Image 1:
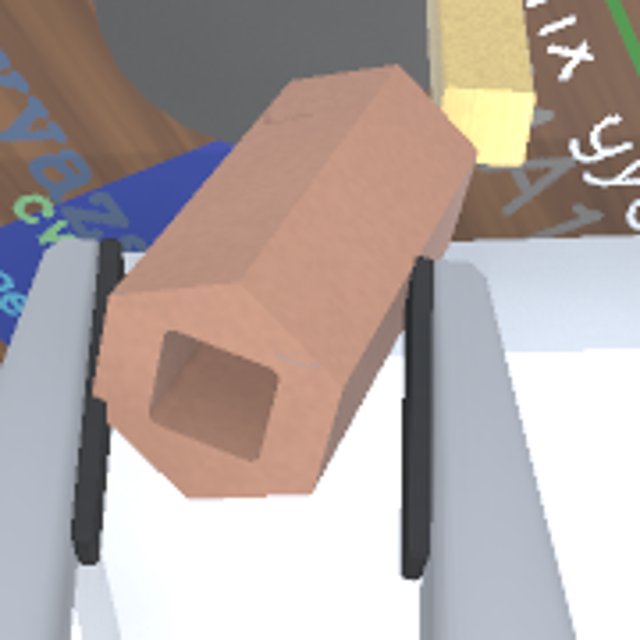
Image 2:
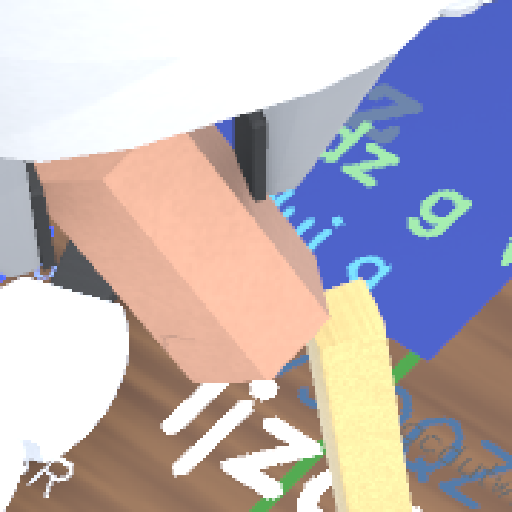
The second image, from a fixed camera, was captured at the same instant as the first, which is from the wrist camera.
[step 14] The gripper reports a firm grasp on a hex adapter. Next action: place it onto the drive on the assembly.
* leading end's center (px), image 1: (372, 162)
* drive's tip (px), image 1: (484, 127)
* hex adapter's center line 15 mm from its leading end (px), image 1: (299, 269)
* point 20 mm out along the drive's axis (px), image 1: (503, 321)
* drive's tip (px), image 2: (341, 313)
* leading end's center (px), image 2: (256, 321)
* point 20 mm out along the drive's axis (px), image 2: (318, 171)
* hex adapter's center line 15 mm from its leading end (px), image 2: (175, 220)
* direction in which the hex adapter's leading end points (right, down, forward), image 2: [0.32, 0.58, 0.75]
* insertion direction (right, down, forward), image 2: [-0.03, 0.61, 0.79]
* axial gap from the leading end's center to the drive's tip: 0.4 cm
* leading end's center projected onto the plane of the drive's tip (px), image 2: (261, 347)
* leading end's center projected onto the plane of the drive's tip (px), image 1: (371, 129)

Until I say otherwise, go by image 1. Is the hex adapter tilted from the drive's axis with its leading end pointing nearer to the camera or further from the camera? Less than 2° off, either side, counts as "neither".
further

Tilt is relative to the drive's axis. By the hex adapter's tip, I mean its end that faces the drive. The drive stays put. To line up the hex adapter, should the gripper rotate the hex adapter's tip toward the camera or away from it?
Rotate the tip 12° toward the camera.

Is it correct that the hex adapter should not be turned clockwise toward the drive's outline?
Yes

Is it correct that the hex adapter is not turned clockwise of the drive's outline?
No

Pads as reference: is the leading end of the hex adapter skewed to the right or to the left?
right

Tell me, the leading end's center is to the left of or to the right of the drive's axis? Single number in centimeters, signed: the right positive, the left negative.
-0.8

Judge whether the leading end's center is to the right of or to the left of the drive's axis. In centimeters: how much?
0.8 cm left
